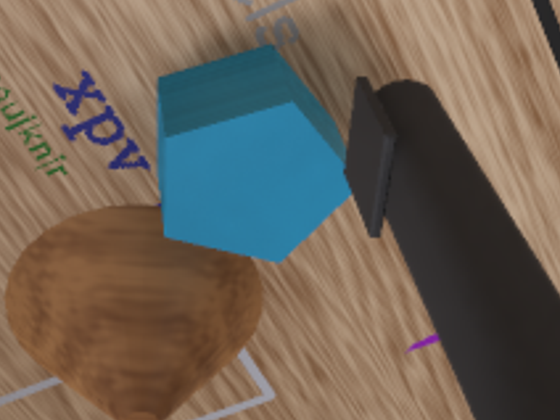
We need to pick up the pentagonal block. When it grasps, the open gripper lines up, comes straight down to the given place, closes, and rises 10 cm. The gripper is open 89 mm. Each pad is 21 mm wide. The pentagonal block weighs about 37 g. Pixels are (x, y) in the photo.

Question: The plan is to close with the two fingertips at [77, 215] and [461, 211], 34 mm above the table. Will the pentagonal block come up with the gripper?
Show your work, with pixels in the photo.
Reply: Way in: clear.
Between the pads: nothing. They close 9 mm short of it.
Answer: No.
